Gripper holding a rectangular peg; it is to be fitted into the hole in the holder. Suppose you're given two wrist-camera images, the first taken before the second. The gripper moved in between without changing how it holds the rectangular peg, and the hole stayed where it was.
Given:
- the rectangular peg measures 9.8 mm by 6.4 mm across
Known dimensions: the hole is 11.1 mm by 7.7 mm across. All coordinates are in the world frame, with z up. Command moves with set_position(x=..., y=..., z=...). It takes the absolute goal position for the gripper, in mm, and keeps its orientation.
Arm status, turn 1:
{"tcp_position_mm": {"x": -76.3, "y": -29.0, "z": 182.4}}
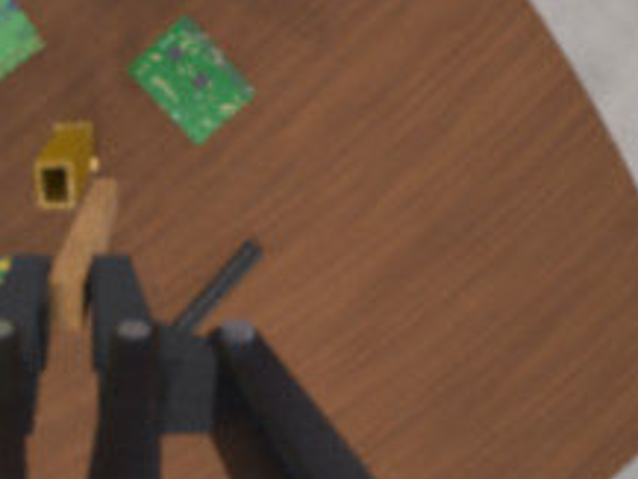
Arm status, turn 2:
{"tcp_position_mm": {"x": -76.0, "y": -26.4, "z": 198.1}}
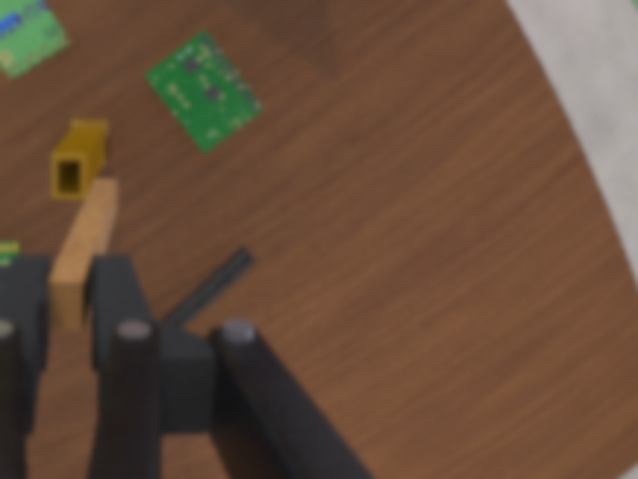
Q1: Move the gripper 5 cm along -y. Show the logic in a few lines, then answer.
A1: Now at {"x": -76.0, "y": -26.4, "z": 198.1}
Move by {"x": 0.0, "y": -50.0, "z": 0.0}
x: -76.0 + 0.0 = -76.0
y: -26.4 - 50.0 = -76.4
z: 198.1 + 0.0 = 198.1
Answer: set_position(x=-76.0, y=-76.4, z=198.1)
